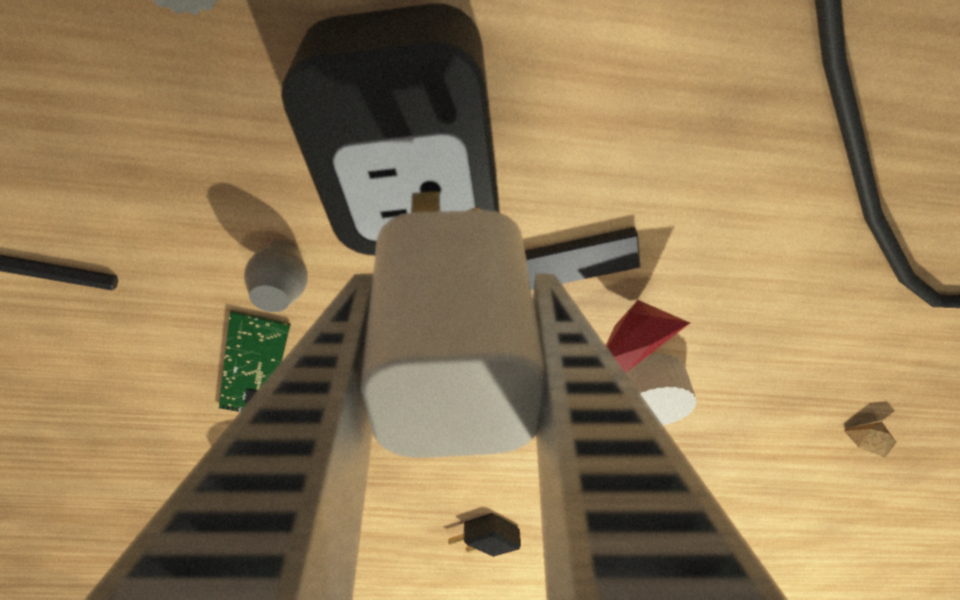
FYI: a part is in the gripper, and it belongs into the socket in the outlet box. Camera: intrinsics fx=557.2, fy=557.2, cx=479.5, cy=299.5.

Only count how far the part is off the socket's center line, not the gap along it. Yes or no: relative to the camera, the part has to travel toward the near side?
No

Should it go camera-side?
No.

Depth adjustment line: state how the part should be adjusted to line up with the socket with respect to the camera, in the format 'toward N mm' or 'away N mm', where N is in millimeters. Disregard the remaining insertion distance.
away 4.9 mm

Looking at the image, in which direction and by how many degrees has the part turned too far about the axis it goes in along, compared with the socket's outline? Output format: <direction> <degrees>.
clockwise 7

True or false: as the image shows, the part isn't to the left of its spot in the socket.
True

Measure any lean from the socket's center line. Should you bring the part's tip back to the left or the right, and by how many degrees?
The right, 2°

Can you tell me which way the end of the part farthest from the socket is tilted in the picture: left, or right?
Right

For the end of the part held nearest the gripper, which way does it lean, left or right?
right
